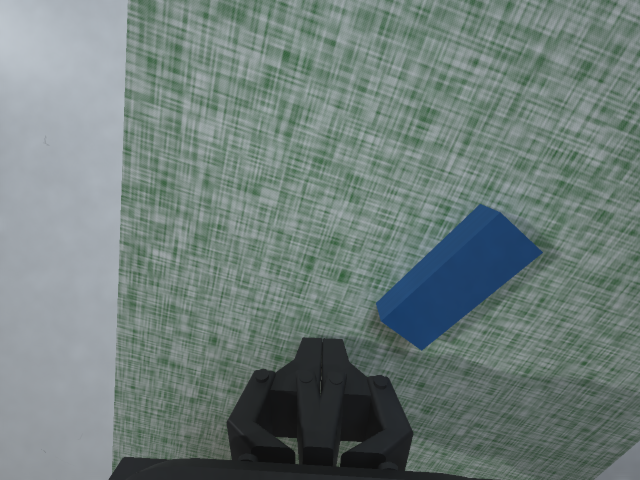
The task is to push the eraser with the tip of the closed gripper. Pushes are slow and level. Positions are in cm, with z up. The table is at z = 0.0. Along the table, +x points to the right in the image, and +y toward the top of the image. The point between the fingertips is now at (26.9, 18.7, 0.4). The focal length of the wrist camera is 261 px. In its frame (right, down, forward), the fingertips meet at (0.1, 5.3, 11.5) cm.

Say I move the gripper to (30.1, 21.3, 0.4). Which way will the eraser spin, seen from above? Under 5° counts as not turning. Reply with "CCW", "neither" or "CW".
neither
